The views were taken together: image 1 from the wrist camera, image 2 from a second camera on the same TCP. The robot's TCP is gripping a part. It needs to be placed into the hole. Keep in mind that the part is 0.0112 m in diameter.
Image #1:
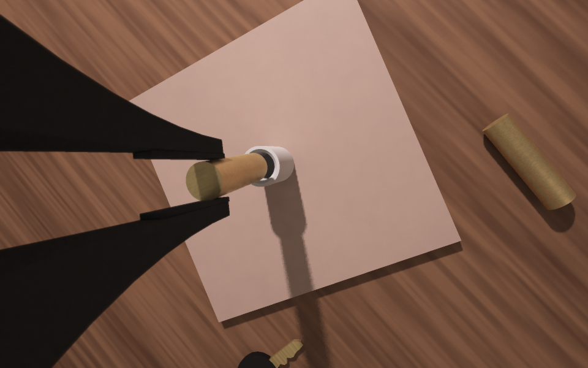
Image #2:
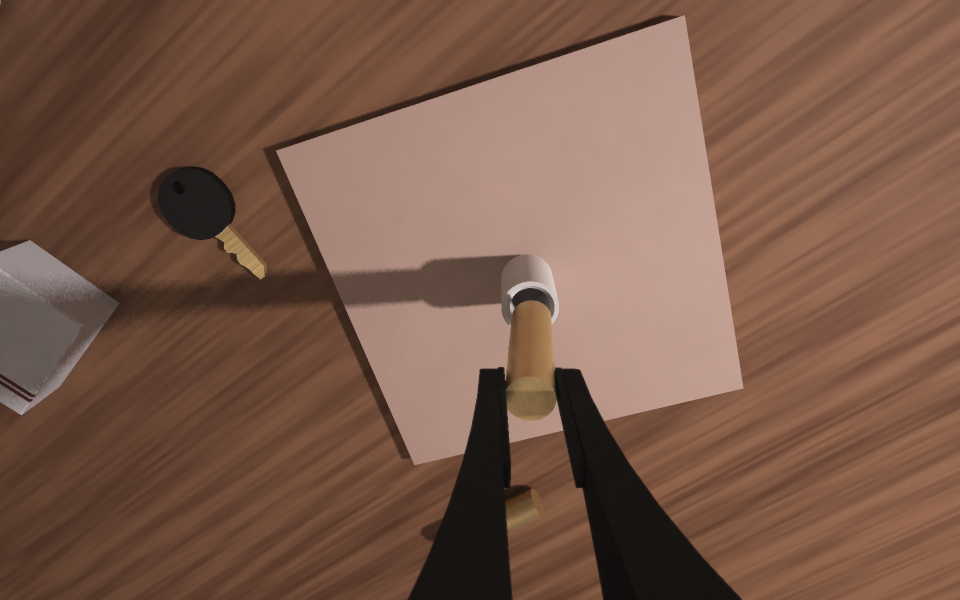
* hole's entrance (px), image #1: (259, 166)
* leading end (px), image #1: (253, 167)
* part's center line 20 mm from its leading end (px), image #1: (233, 173)
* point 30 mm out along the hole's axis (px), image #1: (229, 170)
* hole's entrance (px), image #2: (530, 308)
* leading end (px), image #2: (531, 318)
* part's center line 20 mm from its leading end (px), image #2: (530, 353)
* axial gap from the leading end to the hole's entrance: 7.1 mm
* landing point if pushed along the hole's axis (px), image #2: (530, 308)
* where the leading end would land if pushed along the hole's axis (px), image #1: (259, 166)
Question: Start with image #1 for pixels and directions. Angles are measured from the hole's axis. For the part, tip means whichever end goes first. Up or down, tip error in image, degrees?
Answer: Up 3°
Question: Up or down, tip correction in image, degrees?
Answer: Down 3°
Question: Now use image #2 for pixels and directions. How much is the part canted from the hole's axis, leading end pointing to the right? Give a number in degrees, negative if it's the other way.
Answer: 3
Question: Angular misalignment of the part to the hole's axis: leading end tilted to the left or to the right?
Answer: right
